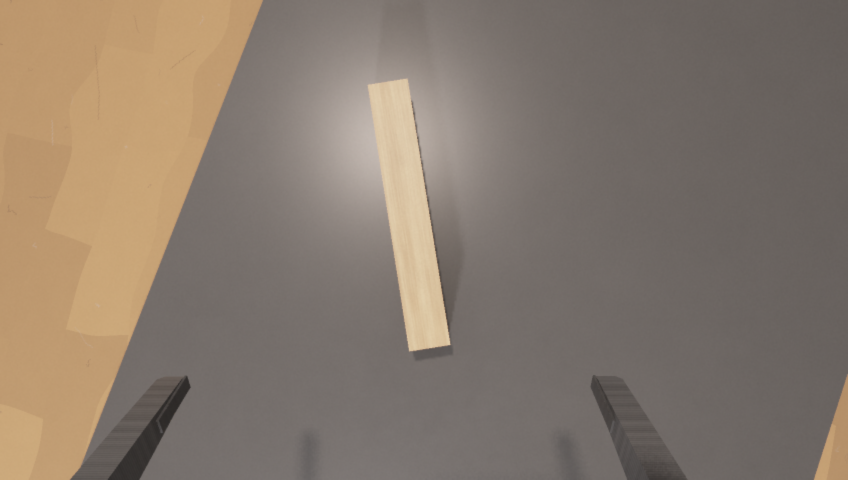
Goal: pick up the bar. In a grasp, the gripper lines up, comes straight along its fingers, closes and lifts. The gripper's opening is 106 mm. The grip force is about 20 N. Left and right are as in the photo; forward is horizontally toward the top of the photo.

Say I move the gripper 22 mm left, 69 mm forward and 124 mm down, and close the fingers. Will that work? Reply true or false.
true

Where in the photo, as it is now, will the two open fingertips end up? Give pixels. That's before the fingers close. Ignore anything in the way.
(268, 192) and (467, 191)

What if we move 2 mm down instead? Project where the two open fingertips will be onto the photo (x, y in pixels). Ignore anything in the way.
(193, 378) and (588, 378)

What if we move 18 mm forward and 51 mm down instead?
(259, 298) and (543, 297)

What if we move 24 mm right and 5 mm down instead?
(283, 377) and (672, 376)

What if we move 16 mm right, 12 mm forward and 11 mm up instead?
(232, 341) and (671, 341)
